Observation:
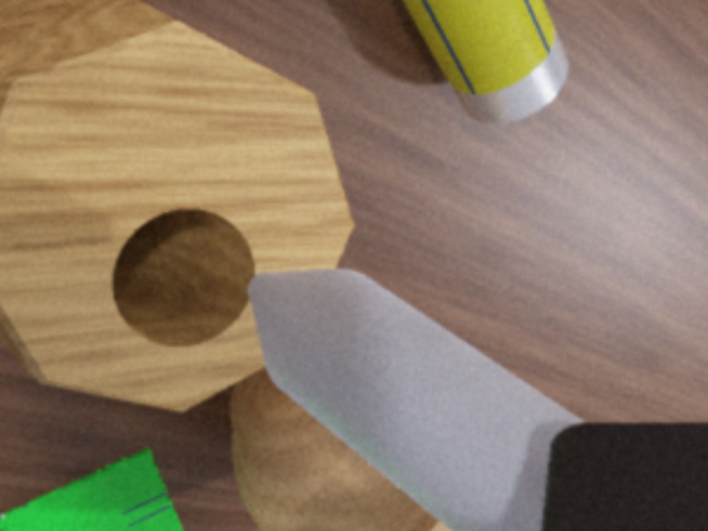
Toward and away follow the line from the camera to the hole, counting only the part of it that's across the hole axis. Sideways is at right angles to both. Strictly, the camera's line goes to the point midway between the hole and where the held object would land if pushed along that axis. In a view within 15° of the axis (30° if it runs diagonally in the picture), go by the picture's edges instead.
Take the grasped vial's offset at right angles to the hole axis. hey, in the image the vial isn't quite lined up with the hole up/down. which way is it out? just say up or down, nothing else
up
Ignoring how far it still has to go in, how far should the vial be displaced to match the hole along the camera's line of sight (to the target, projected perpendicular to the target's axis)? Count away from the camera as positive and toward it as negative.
-2 mm
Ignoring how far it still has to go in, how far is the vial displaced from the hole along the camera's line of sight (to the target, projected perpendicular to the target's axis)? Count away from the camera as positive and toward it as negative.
+2 mm
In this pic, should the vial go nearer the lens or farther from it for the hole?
Nearer
